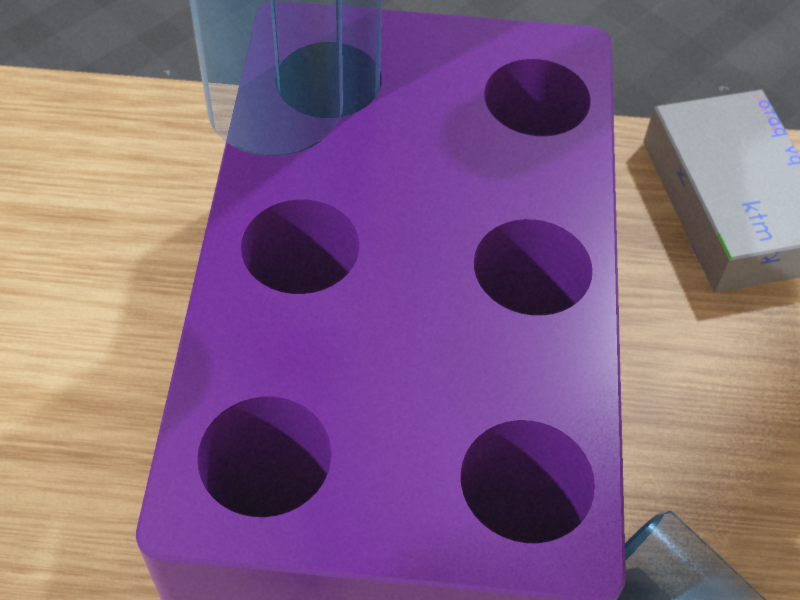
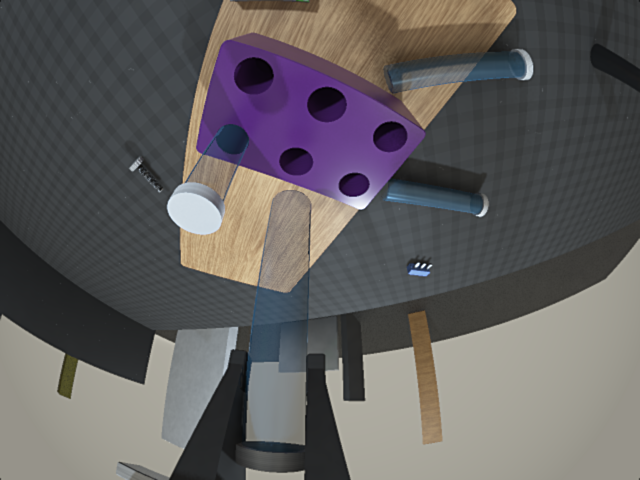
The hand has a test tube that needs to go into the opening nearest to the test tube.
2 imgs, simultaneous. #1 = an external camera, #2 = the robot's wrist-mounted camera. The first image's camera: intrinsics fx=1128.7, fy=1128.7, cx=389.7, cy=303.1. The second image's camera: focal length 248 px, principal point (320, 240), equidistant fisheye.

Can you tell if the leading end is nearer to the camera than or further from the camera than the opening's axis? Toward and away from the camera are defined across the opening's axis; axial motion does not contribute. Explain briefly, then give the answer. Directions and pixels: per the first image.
The first image: leading end at (275, 108), opening at (300, 245)
The second image: leading end at (291, 204), opening at (296, 162)
Let g be the gap along the axis, d the offset away from the first image's camera, and s the offset to the right in the first image
s ≈ -2.7 mm
In the first image it looks 23.8 mm out along the axis: 0.6 g + 0.8 d + 0.01 s = 23.8
In the second image it looks 0.6 mm across the axis (right is positive): -1.0 d + 0.08 s = 0.6
Solving: g = 40.8 mm, d = -0.8 mm
So: Nearer

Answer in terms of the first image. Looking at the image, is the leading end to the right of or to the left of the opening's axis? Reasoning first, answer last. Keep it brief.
Leading end at (275, 108), opening at (300, 245)
Gap along the axis ≈ 40.8 mm
Pushed straight in, it lands at (287, 249)
Its miss has a component of 13.2 px to the left
Scale that way ≈ 4.93 px/mm
Offset = 13.2 / 4.93 = 2.7 mm
So: Left

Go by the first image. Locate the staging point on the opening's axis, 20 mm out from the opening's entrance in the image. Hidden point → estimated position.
(295, 181)

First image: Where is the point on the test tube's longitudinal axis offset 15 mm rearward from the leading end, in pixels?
(269, 43)

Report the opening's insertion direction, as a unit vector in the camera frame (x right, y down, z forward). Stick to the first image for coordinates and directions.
[-0.02, 0.56, 0.83]

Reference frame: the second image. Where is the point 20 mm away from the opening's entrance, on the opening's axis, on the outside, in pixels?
(293, 179)

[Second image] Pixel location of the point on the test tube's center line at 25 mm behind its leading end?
(288, 236)

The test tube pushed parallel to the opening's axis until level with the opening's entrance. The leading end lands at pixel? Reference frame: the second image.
(296, 165)
